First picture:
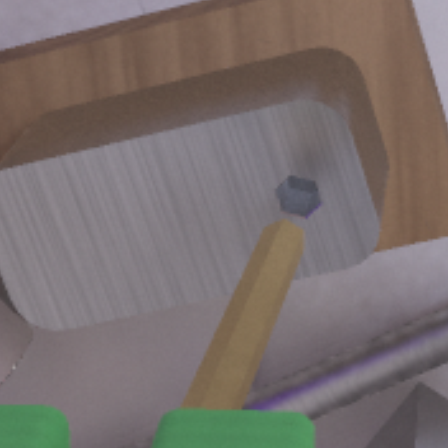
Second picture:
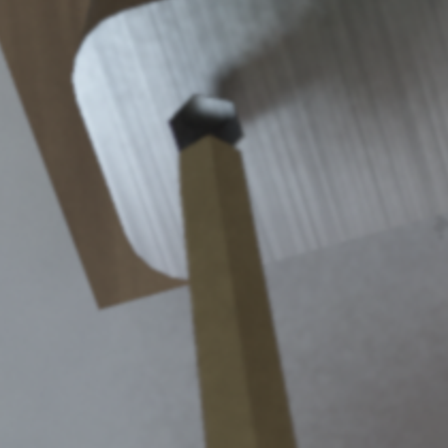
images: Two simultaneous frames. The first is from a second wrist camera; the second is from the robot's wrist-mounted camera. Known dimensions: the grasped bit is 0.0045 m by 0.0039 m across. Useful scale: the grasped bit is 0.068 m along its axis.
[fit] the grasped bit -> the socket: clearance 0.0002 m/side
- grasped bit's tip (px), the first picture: (284, 237)
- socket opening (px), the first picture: (298, 197)
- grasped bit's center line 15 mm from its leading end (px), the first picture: (248, 322)
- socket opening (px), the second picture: (206, 129)
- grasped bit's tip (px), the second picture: (209, 167)
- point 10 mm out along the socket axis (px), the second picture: (204, 189)
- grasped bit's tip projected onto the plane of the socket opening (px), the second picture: (210, 123)
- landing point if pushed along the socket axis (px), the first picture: (295, 200)
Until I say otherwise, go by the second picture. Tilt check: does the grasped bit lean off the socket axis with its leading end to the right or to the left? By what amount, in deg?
left, 3.7°
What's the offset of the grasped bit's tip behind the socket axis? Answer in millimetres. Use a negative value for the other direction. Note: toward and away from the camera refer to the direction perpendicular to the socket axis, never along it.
0
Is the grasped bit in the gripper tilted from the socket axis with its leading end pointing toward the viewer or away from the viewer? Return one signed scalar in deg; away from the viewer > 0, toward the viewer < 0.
-0.6
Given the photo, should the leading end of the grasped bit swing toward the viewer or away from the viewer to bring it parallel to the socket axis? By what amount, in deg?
away, 0.6°
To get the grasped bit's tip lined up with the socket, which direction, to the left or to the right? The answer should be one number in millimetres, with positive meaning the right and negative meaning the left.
0
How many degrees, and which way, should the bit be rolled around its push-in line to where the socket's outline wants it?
16.4° counterclockwise.
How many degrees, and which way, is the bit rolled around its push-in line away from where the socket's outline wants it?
16.4° clockwise.
